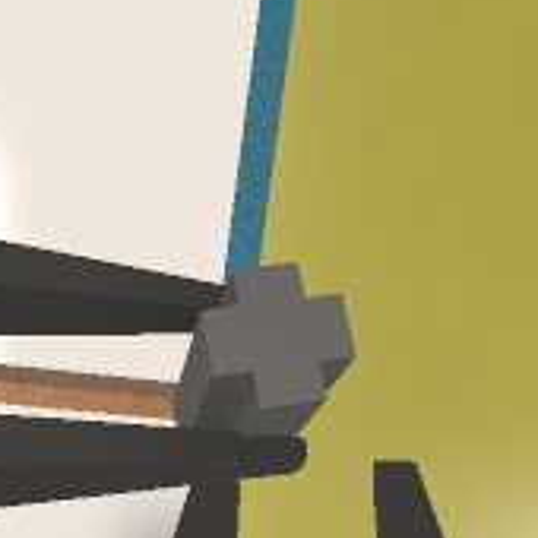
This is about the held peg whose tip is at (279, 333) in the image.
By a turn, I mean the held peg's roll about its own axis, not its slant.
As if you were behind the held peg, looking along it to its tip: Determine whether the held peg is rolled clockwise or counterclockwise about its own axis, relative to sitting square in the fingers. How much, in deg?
10 deg clockwise
